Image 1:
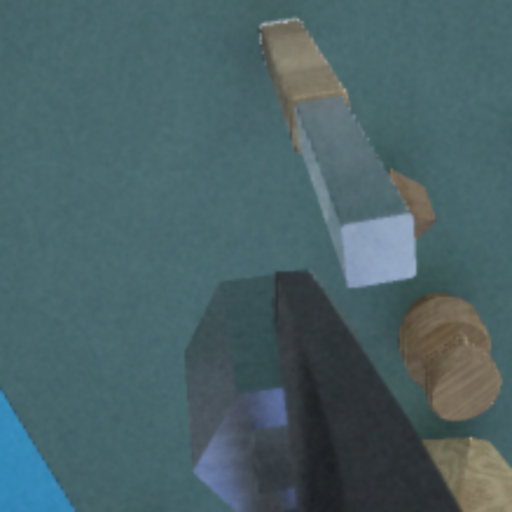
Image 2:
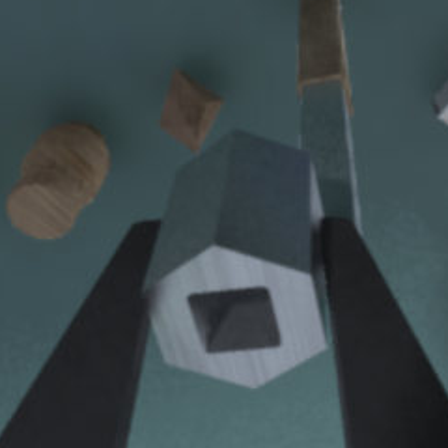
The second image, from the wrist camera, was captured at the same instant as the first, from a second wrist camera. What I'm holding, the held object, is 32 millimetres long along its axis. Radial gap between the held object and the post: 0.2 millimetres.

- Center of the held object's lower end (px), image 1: x=270, y=339
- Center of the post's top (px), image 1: x=379, y=251
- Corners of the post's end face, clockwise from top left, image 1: x=341, y=225, x=412, y=212, x=416, y=276, x=347, y=288
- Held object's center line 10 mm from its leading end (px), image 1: x=278, y=371
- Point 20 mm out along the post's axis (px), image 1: x=405, y=311
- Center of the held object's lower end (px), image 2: x=251, y=192
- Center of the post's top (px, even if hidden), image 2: x=332, y=258
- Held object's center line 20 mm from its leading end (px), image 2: x=241, y=266
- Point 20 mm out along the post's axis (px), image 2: x=335, y=332
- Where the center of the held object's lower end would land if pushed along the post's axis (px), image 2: x=252, y=183
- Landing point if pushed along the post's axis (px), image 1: x=269, y=330

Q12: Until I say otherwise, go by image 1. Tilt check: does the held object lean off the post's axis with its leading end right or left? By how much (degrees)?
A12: 3 deg left

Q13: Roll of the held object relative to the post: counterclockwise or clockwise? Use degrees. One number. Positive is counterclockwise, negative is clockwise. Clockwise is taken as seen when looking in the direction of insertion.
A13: -2

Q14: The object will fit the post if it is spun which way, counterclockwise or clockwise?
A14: counterclockwise

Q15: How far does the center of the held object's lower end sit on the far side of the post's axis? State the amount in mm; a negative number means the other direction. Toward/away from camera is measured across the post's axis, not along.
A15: 9

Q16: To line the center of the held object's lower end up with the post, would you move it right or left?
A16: Right
